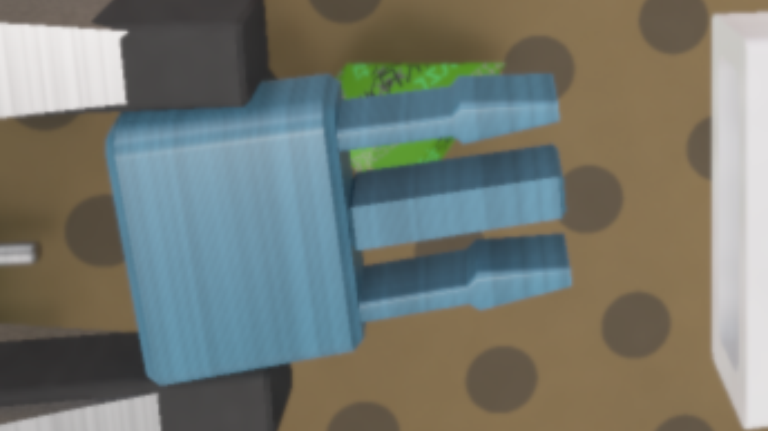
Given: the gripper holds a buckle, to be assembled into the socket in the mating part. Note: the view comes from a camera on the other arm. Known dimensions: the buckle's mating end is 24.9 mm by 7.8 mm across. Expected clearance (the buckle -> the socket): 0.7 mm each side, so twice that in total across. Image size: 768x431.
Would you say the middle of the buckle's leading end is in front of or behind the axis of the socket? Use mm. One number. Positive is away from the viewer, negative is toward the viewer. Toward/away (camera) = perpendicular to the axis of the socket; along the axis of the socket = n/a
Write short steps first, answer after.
Tip at [561, 179], socket at [728, 210]
Gap along the axis ≈ 12.3 mm
Pushed straight in, it lands at [673, 171]
Its miss has a component of 52.3 px away from the viewer
Scale that way ≈ 1.6 px/mm
Offset = 52.3 / 1.6 = 32.7 mm
=> +32.7
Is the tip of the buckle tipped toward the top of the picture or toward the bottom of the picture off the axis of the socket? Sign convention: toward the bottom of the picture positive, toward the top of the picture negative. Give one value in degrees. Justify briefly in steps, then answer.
Tip at [561, 179]
30 mm back along its center line: [265, 223]
If it were straight, that would be at [264, 201]
The difference has a component of 22.3 px toward the bottom of the picture
At about 9.99 px/mm, that's 22.3 / 9.99 = 2.2 mm
Its tail end leans asin(2.2 / 30) = 4° that way, so its tip points toward the top of the picture
=> -4
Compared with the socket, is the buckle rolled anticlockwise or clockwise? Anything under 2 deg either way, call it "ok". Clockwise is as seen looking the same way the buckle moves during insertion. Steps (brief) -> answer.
Across its tip, its midline runs from [554, 86] to [568, 268]
Matched to the socket, that would run from [553, 79] to [570, 278]
So it's rolled about 13° clockwise
=> Clockwise
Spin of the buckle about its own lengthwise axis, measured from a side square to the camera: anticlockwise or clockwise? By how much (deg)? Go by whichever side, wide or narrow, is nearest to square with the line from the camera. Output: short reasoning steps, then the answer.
Across its tip, its midline runs from [554, 86] to [568, 268]
Square to the camera, that would run from [551, 78] to [572, 284]
So it's rolled about 28° clockwise
=> Clockwise, 28 deg
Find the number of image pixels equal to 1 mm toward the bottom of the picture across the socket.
11.8
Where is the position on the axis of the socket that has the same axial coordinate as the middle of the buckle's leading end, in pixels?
[585, 222]
